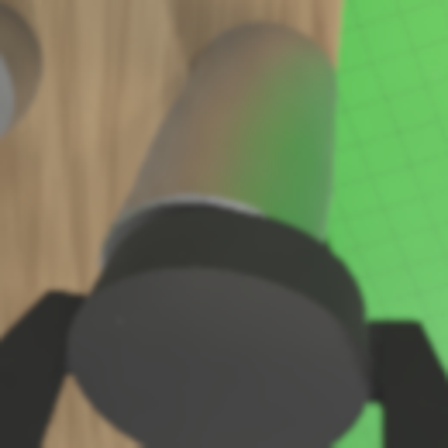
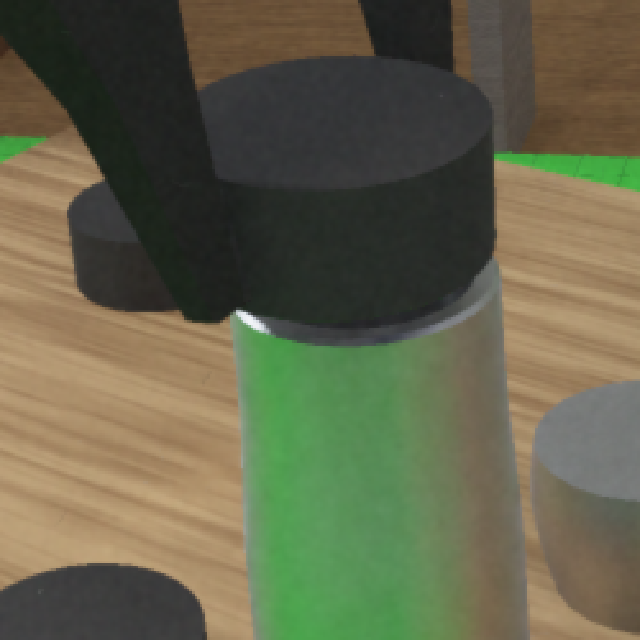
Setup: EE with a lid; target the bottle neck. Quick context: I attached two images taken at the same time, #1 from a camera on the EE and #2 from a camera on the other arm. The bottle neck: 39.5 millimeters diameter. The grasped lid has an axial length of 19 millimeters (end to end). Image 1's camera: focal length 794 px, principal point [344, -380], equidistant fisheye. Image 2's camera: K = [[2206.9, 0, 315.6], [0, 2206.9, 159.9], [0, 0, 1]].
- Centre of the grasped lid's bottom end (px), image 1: [231, 312]
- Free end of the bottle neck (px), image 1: [206, 285]
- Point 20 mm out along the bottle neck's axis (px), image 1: [186, 351]
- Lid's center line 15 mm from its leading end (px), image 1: [219, 363]
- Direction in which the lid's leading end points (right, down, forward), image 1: [-0.01, 0.24, 0.97]
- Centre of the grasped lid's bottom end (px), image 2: [336, 244]
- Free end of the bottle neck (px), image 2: [363, 275]
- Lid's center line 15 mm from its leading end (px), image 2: [330, 148]
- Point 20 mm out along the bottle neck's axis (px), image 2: [353, 148]
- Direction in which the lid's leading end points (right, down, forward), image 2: [0.06, 0.90, 0.43]
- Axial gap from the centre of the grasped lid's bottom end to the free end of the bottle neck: 7.2 mm
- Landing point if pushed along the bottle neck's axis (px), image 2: [340, 290]
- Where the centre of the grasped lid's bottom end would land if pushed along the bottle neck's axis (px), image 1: [236, 290]

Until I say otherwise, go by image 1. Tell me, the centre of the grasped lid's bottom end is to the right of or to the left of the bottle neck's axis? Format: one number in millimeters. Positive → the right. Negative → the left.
5.2

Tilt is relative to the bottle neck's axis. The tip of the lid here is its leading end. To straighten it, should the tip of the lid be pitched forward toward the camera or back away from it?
The tip should be pitched forward toward the camera.

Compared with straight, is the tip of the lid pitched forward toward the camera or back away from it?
The tip is pitched back away from the camera.

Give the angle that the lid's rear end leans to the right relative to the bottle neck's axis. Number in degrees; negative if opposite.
0
